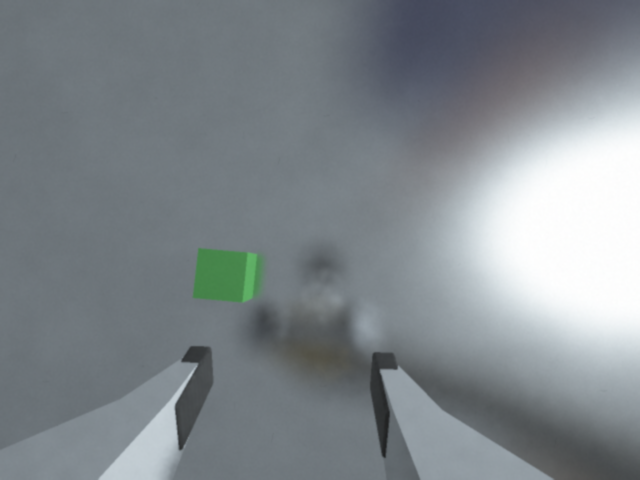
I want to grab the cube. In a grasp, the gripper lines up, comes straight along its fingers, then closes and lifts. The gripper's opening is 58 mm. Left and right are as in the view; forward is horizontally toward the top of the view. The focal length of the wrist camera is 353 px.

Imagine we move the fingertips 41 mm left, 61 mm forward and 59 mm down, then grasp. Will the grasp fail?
Yes

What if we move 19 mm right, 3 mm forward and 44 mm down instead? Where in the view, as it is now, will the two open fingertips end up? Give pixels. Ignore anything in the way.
(278, 334) and (396, 338)

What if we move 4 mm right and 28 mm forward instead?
(224, 289) and (379, 294)

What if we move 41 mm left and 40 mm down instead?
(153, 341) and (273, 345)

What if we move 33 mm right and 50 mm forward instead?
(302, 230) and (456, 234)

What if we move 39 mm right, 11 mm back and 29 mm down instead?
(320, 372) and (450, 377)

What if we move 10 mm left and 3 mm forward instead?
(187, 356) and (344, 361)
